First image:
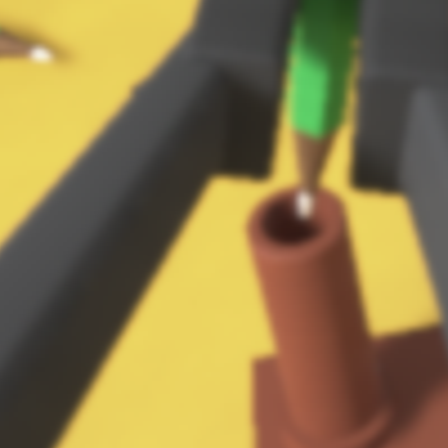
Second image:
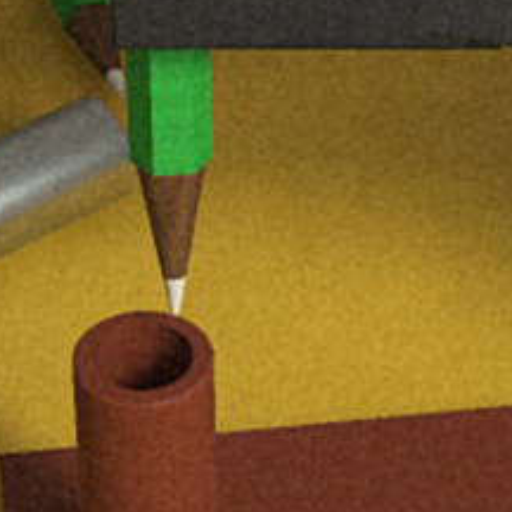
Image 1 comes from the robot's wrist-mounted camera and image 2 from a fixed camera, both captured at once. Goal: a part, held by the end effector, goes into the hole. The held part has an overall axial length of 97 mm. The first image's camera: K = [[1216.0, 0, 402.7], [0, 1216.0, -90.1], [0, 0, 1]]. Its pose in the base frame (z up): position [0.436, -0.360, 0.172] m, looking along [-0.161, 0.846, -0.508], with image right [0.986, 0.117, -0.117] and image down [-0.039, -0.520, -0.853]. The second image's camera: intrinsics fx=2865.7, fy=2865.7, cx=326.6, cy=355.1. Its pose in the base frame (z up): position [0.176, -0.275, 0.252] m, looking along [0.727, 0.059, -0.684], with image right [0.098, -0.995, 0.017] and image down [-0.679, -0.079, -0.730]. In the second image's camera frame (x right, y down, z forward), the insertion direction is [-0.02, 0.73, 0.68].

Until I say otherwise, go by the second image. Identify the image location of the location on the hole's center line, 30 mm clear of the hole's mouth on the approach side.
[134, 129]

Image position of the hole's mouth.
[143, 355]

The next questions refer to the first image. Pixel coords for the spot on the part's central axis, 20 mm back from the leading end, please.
[318, 100]

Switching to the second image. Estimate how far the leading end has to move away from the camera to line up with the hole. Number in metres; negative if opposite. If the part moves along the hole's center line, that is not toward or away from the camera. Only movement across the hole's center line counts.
-0.0021

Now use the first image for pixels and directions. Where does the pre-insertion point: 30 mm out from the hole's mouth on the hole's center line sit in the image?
[258, 51]

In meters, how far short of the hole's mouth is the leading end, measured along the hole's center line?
0.0041 m

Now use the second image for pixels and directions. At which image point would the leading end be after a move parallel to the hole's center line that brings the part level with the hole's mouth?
[176, 340]

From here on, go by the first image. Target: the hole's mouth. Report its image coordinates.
[295, 218]

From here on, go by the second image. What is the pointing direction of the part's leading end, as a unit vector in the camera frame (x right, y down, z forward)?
[0.00, 0.87, 0.49]

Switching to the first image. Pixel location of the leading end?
[305, 213]

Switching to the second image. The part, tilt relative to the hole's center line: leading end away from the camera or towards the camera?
Towards

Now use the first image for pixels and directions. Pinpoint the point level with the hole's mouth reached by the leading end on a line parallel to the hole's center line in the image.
[310, 234]

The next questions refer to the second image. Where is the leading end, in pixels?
[175, 312]
